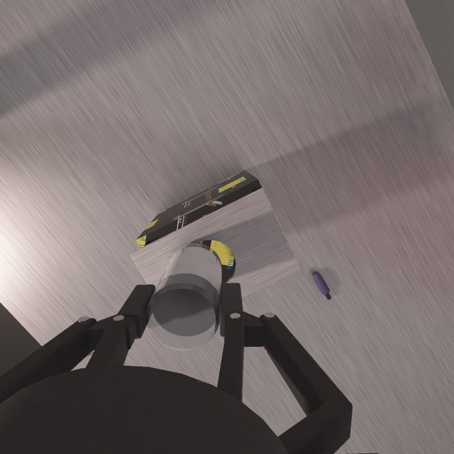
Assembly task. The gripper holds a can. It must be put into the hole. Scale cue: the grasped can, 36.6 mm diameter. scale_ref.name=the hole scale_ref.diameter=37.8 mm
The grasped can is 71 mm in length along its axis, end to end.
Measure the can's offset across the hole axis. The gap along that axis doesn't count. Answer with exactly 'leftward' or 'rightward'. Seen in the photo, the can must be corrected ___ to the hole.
rightward
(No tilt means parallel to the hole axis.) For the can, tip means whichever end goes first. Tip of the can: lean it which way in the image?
Left
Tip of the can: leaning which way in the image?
Right
